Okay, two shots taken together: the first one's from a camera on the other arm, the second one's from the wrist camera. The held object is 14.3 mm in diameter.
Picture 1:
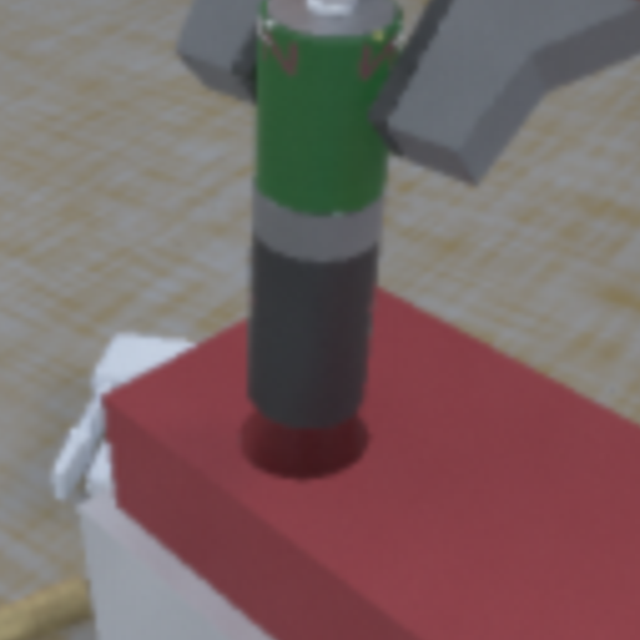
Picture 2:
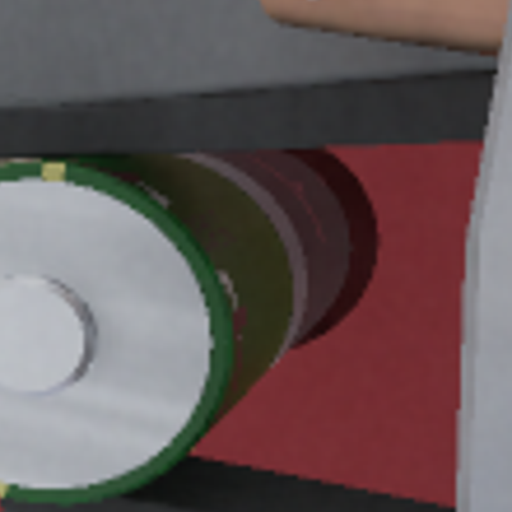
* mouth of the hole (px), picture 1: (303, 436)
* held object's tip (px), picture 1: (305, 391)
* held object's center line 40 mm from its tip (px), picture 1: (325, 96)
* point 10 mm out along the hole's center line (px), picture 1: (300, 370)
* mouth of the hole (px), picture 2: (237, 239)
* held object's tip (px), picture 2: (219, 245)
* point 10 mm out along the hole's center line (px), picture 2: (213, 235)
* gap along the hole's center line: 7 mm
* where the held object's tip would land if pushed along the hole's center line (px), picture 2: (236, 248)
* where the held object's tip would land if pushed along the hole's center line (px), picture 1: (307, 438)
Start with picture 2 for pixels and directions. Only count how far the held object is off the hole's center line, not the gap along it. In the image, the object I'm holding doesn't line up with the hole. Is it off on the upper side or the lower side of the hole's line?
lower
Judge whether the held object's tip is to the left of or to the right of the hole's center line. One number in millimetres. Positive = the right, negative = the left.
0
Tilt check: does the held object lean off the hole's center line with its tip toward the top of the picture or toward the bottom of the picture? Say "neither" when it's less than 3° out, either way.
up
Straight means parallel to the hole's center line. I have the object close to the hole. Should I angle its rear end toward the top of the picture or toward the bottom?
Top
